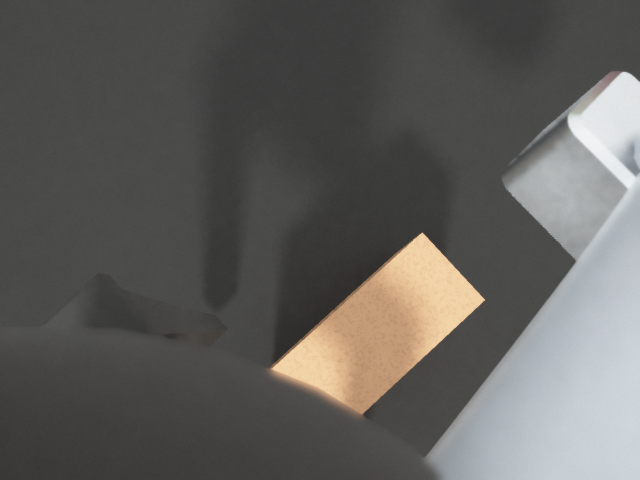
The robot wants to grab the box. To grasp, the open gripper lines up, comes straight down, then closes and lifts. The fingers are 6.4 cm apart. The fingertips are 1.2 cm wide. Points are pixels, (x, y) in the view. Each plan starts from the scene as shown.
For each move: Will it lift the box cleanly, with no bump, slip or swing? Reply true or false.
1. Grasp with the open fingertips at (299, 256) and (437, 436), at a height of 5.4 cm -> true
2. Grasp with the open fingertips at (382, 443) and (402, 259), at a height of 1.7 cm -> false
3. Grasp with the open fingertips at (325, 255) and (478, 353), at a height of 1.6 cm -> true
